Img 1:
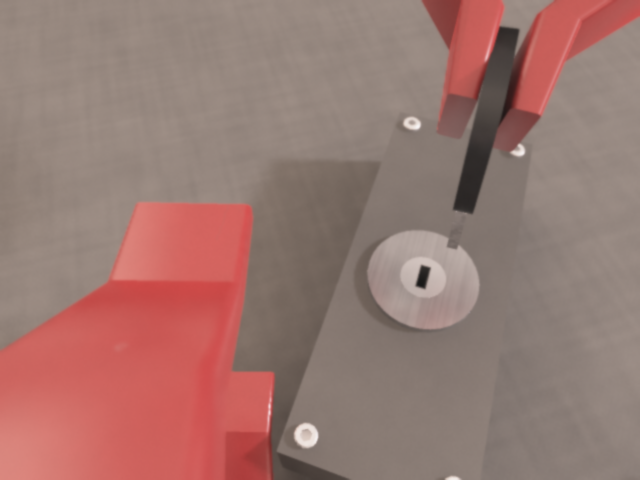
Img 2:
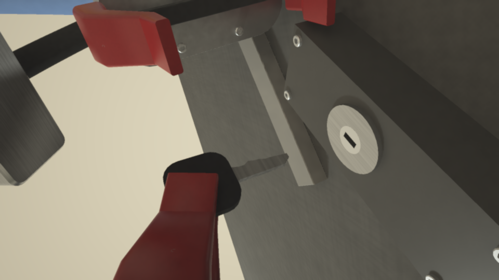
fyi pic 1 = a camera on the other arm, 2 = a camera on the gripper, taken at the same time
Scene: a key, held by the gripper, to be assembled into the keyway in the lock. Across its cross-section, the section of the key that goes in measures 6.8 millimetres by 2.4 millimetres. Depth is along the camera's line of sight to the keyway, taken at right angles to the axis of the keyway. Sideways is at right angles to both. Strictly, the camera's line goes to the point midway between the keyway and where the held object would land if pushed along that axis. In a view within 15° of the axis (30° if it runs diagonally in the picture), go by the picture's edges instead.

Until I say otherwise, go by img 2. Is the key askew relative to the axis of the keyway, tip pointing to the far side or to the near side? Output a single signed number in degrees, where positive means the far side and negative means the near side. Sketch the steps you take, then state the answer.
If it were straight, the key would be seen about 68° from end-on
It's seen about 64° from end-on
Its tail end leans 68 - 64 = 4° to the near side, so its tip points to the far side
So: 4

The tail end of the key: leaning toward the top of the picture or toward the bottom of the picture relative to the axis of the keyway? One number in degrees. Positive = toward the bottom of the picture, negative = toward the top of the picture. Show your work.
Tip at (287, 156)
20 mm back along its center line: (244, 171)
If it were straight, that would be at (244, 173)
The difference has a component of 2.3 px toward the top of the picture
At about 2.51 px/mm, that's 2.3 / 2.51 = 0.9 mm
Its tail end leans asin(0.9 / 20) = 3° that way, so its tip points toward the bottom of the picture
So: -3

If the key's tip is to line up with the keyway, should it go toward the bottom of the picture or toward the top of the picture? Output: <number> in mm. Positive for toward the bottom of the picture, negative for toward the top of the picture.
3.6

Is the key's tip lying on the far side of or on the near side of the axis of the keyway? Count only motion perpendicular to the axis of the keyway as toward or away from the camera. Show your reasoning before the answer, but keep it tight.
Img 2: tip at (287, 156), keyway at (349, 140)
Img 1: tip at (452, 244), keyway at (423, 276)
Let g be the gap along the axis, d the offset away from img 2's camera, and s the offset downward in img 2
s ≈ -3.6 mm
In img 2 it looks 25.6 mm out along the axis: 0.83 g + 0.56 d + 0.01 s = 25.6
In img 1 it looks 3.5 mm across the axis (right is positive): 0.94 d + 0.35 s = 3.5
Solving: g = 27.5 mm, d = 5.1 mm
So: Far side
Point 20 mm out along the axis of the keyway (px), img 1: (438, 239)
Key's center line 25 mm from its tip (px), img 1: (471, 173)
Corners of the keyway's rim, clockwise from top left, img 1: (420, 264), (431, 267), (425, 289), (414, 286)
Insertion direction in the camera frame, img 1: [-0.01, 0.53, 0.85]
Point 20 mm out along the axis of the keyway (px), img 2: (310, 156)
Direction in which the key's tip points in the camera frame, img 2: [0.90, -0.27, 0.34]
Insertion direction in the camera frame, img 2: [0.90, -0.33, 0.27]
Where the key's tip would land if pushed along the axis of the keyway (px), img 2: (340, 135)
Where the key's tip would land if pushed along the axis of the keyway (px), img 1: (429, 296)
